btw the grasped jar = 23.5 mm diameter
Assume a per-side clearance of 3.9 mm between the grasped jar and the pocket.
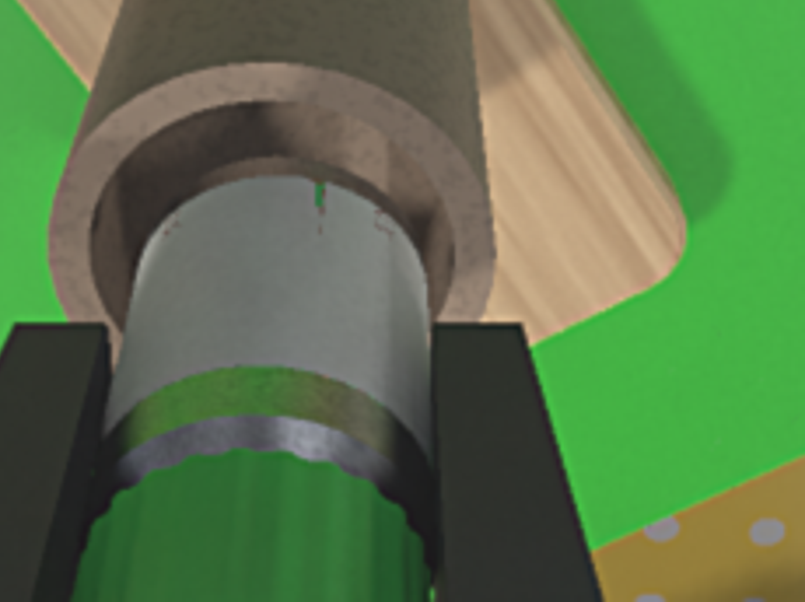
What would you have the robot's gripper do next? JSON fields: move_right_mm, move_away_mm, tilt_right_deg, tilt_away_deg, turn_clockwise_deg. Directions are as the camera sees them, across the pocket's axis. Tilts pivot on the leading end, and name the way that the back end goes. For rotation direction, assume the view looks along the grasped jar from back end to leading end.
{"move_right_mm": -1.1, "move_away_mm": 1.2, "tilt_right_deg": 0, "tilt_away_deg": 0, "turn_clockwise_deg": 0}
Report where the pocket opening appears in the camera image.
[271, 257]
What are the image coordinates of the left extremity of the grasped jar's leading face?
[169, 249]
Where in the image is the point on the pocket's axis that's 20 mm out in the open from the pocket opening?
[251, 441]
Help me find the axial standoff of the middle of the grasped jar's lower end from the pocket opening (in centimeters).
0.2 cm
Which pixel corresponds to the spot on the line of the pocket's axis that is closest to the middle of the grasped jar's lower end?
[270, 270]
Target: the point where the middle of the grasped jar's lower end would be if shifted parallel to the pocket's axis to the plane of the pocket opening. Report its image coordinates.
[286, 247]
